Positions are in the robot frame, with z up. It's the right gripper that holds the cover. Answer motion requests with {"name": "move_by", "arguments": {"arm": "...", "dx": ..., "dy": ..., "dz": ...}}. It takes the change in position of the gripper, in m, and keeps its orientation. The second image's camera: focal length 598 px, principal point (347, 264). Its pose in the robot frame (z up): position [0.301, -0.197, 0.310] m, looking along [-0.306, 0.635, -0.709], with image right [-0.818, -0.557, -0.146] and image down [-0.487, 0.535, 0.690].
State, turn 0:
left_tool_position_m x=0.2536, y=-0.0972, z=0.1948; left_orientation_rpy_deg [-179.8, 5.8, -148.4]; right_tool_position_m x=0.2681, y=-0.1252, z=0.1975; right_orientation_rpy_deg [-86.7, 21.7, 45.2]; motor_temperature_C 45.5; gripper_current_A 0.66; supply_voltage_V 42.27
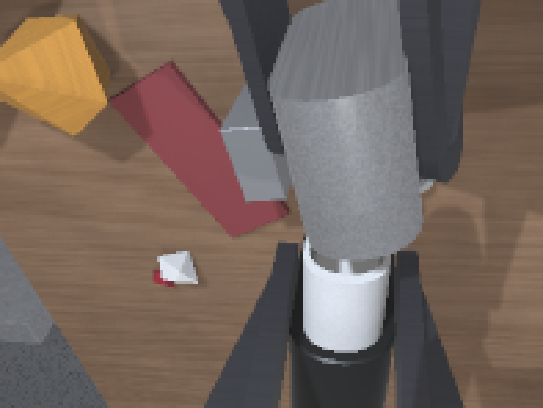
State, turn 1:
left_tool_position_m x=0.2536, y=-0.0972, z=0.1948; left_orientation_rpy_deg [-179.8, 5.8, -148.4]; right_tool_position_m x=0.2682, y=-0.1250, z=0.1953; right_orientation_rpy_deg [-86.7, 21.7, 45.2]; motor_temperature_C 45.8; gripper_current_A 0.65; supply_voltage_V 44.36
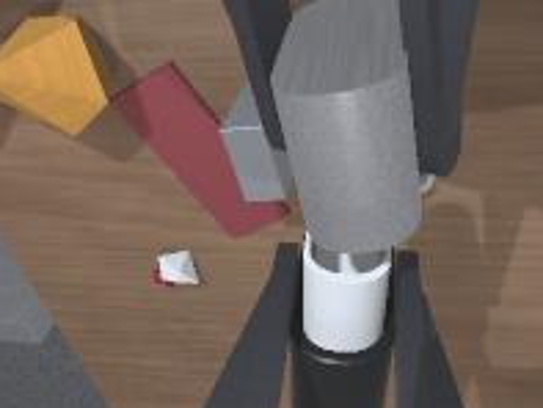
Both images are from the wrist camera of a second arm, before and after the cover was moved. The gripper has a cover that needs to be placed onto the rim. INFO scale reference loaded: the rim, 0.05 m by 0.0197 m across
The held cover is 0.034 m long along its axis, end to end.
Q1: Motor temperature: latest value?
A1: 45.8 C

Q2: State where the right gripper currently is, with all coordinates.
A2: x=0.2682, y=-0.1250, z=0.1953

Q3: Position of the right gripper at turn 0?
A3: x=0.2681, y=-0.1252, z=0.1975
